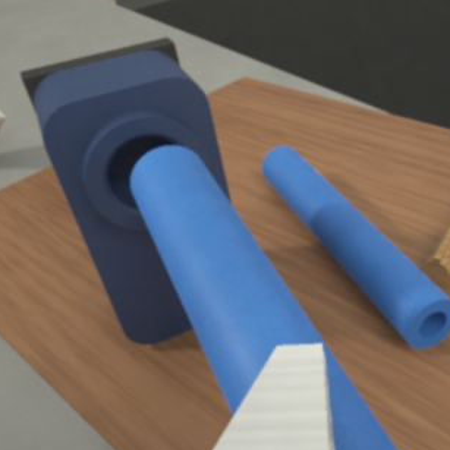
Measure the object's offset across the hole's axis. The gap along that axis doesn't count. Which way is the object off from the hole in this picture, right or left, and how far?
Right, 3.8 mm
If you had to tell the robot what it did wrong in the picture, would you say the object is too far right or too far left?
I'd say it's too far right.
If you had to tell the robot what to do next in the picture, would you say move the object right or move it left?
I'd say move it left.
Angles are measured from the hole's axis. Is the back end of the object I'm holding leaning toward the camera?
No.
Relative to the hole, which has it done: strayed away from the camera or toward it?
toward
